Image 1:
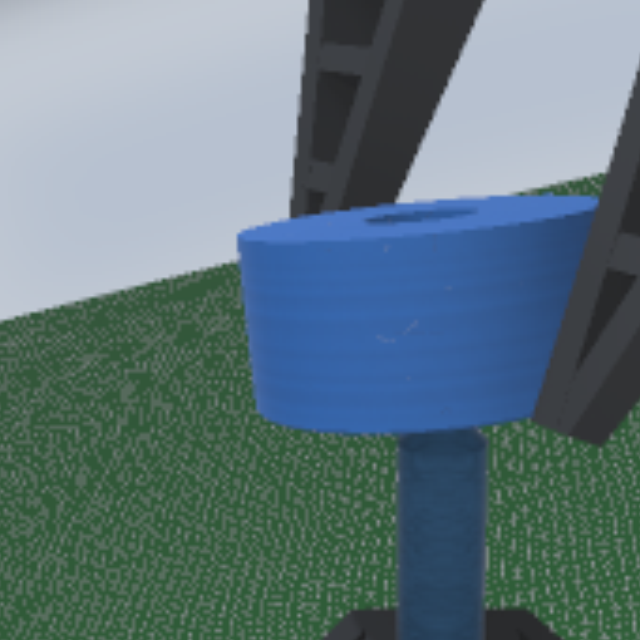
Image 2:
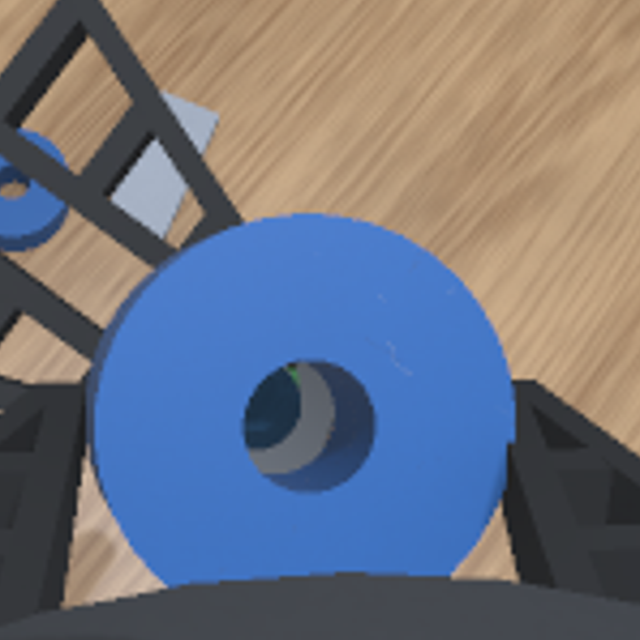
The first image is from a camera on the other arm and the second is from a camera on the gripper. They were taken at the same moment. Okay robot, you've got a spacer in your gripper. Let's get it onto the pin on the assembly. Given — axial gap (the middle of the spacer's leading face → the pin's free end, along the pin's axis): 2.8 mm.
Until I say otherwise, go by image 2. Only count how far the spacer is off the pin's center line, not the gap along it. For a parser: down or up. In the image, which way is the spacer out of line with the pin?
down

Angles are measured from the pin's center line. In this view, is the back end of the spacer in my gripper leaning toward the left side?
No

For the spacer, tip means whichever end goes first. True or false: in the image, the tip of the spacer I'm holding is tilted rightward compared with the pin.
False

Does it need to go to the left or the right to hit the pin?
left

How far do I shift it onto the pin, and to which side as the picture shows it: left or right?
1.9 mm to the left
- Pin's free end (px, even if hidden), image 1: [442, 421]
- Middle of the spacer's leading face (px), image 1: [436, 389]
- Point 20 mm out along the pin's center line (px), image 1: [444, 223]
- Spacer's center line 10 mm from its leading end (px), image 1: [427, 290]
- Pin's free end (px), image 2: [254, 405]
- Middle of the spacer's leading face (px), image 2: [275, 414]
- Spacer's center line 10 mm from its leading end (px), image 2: [294, 421]
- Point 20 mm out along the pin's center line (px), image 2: [256, 420]
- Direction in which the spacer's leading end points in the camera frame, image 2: [-0.10, 0.14, 0.99]
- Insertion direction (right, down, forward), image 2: [0.04, 0.13, 0.99]
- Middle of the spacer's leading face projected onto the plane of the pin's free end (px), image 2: [274, 412]
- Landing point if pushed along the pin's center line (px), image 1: [436, 415]

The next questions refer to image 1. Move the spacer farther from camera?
No
